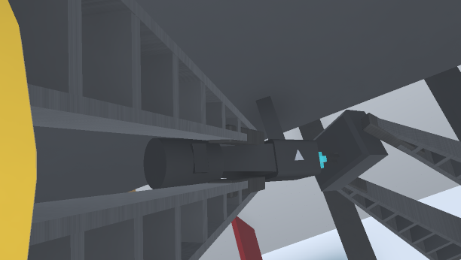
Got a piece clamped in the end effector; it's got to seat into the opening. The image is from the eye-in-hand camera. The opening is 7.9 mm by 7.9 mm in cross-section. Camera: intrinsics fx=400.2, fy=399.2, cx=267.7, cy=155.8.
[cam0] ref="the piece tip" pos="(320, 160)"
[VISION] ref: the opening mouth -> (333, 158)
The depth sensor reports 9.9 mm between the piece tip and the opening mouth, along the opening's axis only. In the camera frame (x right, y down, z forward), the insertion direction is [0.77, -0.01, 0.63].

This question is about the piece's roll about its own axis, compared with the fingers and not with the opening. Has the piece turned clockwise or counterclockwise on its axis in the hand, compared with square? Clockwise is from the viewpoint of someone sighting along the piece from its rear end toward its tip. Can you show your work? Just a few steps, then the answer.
Across its tip, its midline runs from (319, 152) to (322, 168)
Square in the fingers, that would run from (320, 152) to (320, 168)
So it's rolled about 10° counterclockwise
Answer: Counterclockwise

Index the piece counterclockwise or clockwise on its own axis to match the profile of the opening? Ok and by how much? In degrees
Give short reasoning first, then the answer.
Across its tip, its midline runs from (319, 152) to (322, 168)
Matched to the opening, that would run from (317, 153) to (324, 167)
So it's rolled about 20° clockwise
Answer: 20 degrees counterclockwise

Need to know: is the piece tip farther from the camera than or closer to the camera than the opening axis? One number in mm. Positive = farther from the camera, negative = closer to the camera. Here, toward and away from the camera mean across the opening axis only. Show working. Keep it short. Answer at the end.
Tip at (320, 160), opening at (333, 158)
Gap along the axis ≈ 9.9 mm
Pushed straight in, it lands at (335, 160)
Its miss has a component of 2.0 px closer to the camera
Scale that way ≈ 1.59 px/mm
Offset = 2.0 / 1.59 = 1.3 mm
Answer: -1.3

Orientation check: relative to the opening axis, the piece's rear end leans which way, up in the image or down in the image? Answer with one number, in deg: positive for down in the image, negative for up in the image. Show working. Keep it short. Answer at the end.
Tip at (320, 160)
50 mm back along its center line: (230, 162)
If it were straight, that would be at (230, 161)
The difference has a component of 0.2 px down in the image
At about 2.6 px/mm, that's 0.2 / 2.6 = 0.1 mm
Its rear end leans asin(0.1 / 50) = 0° that way
Answer: 0

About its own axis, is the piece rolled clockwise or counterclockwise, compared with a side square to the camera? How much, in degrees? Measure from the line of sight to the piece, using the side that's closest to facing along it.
10 degrees counterclockwise

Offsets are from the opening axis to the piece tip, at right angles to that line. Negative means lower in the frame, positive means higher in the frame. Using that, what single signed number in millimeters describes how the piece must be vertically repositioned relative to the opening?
+0.9 mm

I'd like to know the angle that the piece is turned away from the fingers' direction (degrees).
34
